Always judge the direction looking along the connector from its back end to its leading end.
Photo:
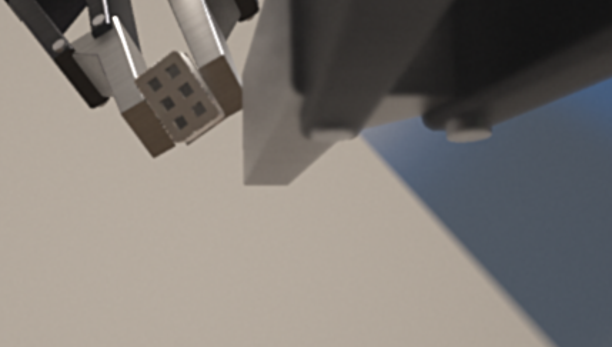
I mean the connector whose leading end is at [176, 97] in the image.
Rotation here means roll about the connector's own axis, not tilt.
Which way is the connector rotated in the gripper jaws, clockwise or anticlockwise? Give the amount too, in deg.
Clockwise, 6°
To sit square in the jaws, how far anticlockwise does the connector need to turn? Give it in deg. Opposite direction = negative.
+6
